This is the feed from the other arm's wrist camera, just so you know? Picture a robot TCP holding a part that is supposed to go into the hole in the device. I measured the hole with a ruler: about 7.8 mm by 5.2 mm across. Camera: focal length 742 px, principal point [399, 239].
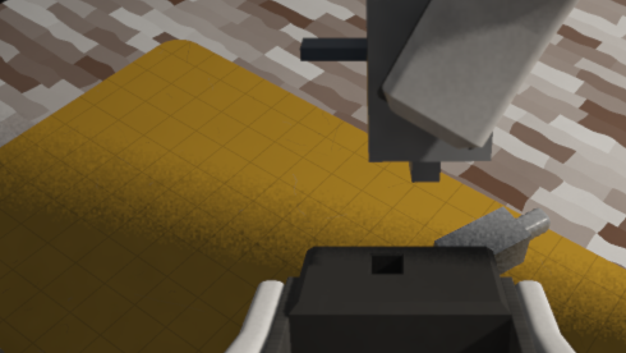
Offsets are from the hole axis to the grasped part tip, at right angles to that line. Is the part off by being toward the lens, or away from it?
Away from the lens, 1.5 mm.
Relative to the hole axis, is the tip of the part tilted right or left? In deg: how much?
Left, 1 deg
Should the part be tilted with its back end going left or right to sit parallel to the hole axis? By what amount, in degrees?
Left, 1 deg
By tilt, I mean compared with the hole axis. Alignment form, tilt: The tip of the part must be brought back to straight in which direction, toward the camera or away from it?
The tip must be brought back 5° toward the camera.
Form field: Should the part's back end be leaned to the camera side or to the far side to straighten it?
The back end should be leaned 5° to the far side.
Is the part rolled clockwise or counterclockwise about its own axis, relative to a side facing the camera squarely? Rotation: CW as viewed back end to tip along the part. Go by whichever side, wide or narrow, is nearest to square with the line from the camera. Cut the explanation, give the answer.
Counterclockwise
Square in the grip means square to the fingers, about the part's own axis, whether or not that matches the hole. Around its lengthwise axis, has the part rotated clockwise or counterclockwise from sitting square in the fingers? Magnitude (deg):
Counterclockwise, 3 deg
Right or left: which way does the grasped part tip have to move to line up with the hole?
Left
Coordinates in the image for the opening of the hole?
[386, 263]
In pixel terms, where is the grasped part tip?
[423, 174]
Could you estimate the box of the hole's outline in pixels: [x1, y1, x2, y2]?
[369, 253, 401, 273]
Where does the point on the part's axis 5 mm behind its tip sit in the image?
[424, 144]
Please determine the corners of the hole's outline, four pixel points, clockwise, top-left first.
[371, 253], [401, 253], [401, 273], [369, 273]
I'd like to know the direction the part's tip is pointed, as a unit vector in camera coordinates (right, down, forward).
[-0.01, 0.88, 0.47]
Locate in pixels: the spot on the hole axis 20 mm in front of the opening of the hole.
[385, 147]
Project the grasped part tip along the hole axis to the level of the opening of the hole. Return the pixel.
[422, 259]
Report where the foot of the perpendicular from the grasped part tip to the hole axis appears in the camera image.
[385, 176]
